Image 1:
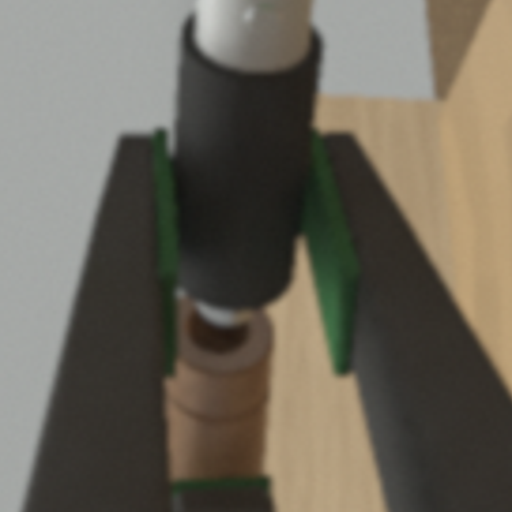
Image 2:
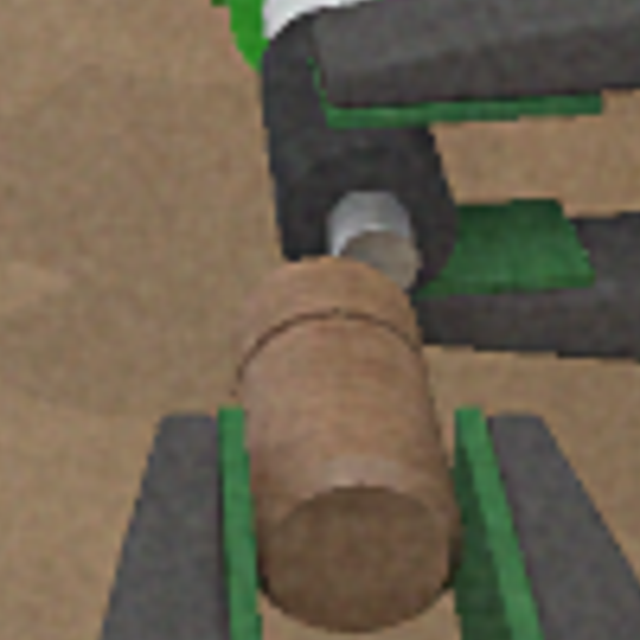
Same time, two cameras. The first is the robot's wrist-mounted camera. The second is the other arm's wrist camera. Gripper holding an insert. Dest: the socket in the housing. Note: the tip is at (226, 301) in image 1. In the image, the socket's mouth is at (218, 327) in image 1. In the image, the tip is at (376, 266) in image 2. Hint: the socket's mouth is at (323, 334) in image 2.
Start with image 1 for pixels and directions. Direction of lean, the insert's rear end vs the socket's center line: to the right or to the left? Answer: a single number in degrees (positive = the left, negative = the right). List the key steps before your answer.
Tip at (226, 301)
30 mm back along its center line: (247, 80)
If it were straight, that would be at (237, 80)
The difference has a component of 10.8 px to the right
At about 10.0 px/mm, that's 10.8 / 10.0 = 1.1 mm
Its rear end leans asin(1.1 / 30) = 2° that way, so its tip points to the left
Answer: -2
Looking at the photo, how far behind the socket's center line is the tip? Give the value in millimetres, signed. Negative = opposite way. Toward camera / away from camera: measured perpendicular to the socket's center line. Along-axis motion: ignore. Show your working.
Image 1: tip at (226, 301), socket at (218, 327)
Image 2: tip at (376, 266), socket at (323, 334)
Let g be the gap along the axis, d the offset away from image 1's camera, and s the offset to the right in image 1
s ≈ 0.7 mm
In image 1 it looks 2.7 mm out along the axis: 0.68 g + 0.74 d = 2.7
In image 2 it looks 4.7 mm across the axis (right is positive): -1.0 d = 4.7
Solving: g = 9.1 mm, d = -4.7 mm
Answer: -4.7
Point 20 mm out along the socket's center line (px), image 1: (224, 195)
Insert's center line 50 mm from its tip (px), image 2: (320, 14)
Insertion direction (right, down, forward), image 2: [0.00, 0.37, -0.93]
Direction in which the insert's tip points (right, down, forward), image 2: [0.00, 0.34, -0.94]
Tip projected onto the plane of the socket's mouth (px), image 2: (390, 333)
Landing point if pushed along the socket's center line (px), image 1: (223, 360)
